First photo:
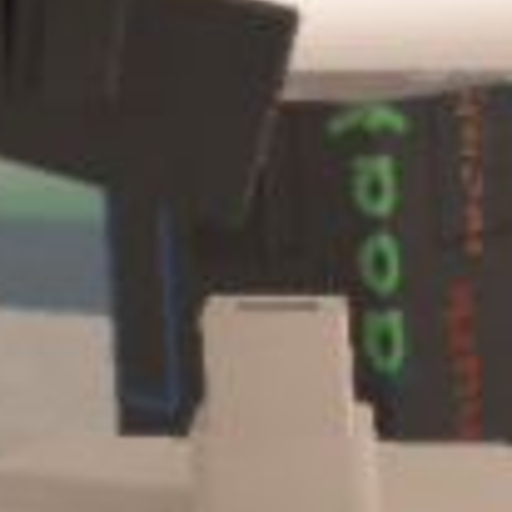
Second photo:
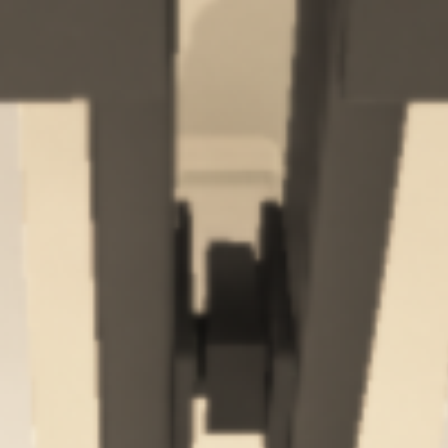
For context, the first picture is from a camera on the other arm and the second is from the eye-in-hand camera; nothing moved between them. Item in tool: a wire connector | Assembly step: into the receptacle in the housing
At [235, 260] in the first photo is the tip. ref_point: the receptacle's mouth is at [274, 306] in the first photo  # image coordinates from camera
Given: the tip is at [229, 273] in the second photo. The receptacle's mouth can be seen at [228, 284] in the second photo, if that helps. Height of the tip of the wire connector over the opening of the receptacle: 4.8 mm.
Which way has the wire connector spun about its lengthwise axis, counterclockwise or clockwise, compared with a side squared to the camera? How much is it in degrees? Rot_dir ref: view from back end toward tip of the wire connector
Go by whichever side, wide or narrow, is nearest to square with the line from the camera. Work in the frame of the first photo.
Hard to tell from this view: probably between 28.0 deg clockwise and 3.0 deg counterclockwise. A closer look or another angle would help.

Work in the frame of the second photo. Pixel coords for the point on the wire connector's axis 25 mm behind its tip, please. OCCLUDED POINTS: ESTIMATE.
[234, 378]

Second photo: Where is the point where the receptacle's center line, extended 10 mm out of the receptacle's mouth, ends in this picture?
[233, 325]

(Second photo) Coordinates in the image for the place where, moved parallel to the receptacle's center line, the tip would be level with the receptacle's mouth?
[227, 254]

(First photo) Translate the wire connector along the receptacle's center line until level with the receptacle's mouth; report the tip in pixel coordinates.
[238, 306]

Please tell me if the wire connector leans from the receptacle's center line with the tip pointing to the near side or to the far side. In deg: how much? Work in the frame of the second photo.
far side, 2.7 deg

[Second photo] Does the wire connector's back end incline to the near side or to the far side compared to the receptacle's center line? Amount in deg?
near side, 2.7 deg
